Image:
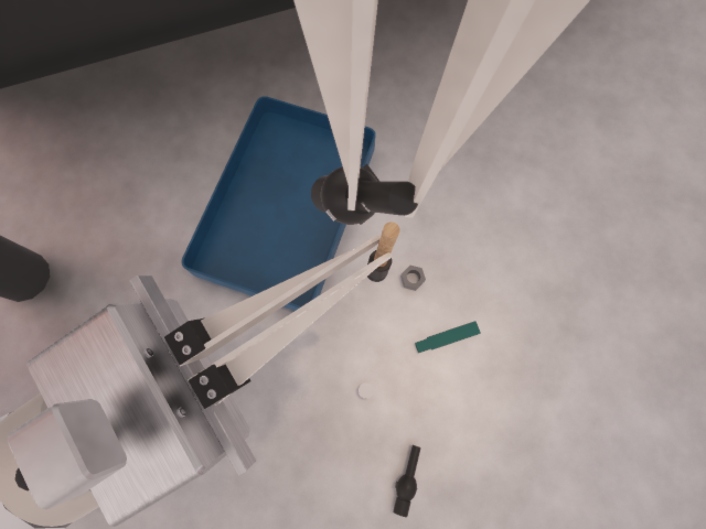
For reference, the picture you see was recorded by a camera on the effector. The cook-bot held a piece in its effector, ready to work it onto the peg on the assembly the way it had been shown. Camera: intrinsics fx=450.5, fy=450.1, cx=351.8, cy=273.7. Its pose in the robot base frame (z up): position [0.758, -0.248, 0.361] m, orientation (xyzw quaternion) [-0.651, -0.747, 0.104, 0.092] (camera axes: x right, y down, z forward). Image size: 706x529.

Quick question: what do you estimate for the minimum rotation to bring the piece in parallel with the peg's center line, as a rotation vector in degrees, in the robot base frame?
[23, -20, 0]

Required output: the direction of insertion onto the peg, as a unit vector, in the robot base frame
[-0.04, -0.04, -1.00]

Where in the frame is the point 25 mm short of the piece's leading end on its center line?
(349, 195)

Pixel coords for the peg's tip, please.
(391, 229)

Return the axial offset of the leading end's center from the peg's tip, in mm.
15.6 mm

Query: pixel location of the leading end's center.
(328, 194)

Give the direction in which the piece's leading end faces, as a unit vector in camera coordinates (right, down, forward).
[-0.35, -0.18, 0.92]

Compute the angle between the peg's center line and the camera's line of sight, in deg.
20°

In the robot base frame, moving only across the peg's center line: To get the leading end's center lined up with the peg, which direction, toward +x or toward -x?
+x

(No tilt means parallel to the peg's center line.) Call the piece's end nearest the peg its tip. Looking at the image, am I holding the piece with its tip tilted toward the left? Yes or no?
Yes

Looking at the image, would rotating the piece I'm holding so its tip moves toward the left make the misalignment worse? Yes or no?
Yes

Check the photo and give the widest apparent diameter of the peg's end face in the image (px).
17 px

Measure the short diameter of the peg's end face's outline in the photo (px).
16 px

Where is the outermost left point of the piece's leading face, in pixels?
(310, 191)

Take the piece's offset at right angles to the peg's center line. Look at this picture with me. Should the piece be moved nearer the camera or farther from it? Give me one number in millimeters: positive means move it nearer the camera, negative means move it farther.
+6.3 mm

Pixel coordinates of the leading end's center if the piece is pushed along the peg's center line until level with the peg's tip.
(329, 207)

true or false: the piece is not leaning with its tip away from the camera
false

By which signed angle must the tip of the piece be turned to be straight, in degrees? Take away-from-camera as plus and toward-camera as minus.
-21°

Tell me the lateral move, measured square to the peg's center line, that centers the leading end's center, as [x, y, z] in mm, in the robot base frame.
[6.2, 29.2, -1.3]
